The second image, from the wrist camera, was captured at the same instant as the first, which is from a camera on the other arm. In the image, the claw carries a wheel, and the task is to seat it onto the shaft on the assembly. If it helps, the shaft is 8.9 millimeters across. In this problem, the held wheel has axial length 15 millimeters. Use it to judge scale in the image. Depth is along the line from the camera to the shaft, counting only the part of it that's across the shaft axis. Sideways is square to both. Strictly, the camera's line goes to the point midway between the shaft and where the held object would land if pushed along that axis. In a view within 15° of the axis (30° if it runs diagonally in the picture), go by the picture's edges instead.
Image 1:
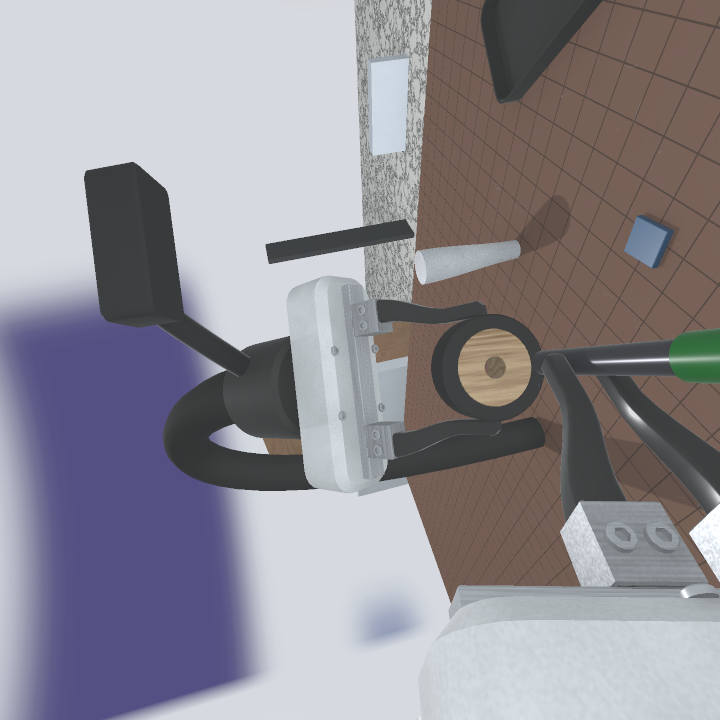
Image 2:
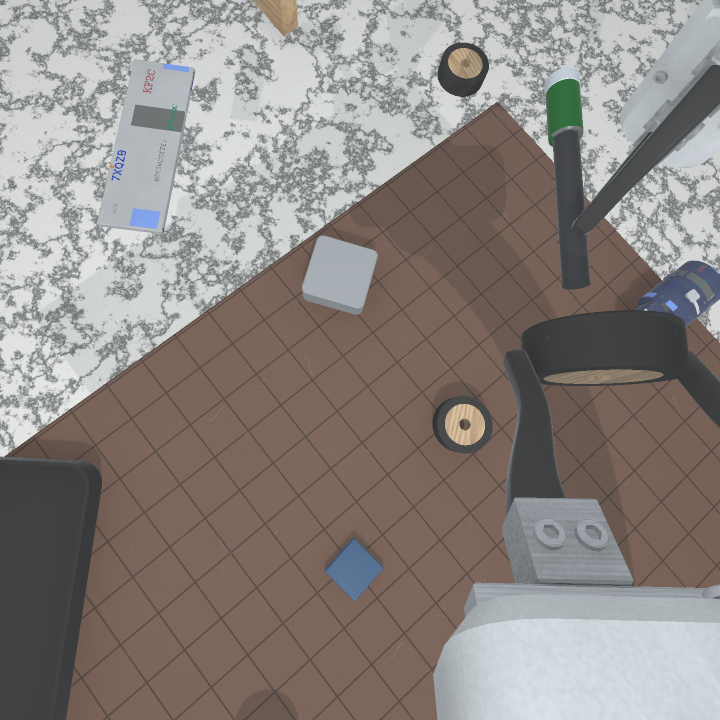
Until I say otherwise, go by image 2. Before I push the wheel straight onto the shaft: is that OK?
Not yet. Shift the wheel 4.8 mm left and 8.2 mm away from the camera. Then guide it straight on.
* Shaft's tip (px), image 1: [543, 362]
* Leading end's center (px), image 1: [495, 367]
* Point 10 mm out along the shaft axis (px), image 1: [528, 363]
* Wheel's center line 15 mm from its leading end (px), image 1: [479, 367]
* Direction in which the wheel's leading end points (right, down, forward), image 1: [0.13, -0.04, -0.99]
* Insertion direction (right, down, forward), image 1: [0.13, -0.04, -0.99]
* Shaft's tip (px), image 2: [576, 285]
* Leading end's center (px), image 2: [596, 329]
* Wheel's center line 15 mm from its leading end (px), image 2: [599, 377]
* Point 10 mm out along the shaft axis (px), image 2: [577, 313]
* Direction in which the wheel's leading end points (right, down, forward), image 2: [0.03, -0.98, 0.19]
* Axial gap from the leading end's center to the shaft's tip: 18.3 mm
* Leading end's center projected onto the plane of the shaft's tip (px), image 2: [591, 274]
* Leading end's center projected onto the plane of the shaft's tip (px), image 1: [519, 366]
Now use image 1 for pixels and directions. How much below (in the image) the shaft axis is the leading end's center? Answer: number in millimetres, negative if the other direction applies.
1.2
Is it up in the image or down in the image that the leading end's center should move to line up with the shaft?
Up
